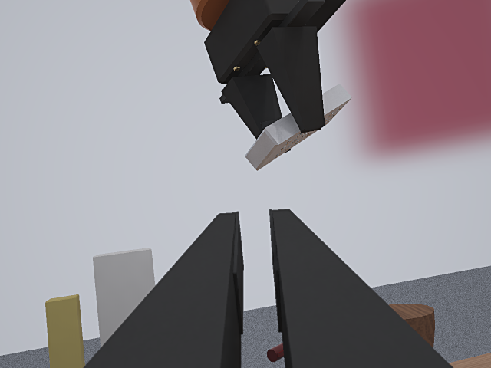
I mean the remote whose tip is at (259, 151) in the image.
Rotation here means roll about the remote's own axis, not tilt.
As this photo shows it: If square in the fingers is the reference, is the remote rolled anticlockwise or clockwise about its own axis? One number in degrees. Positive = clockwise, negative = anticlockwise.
-9

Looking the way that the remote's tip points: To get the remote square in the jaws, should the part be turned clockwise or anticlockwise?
anticlockwise

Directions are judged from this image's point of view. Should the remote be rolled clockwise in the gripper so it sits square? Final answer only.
yes
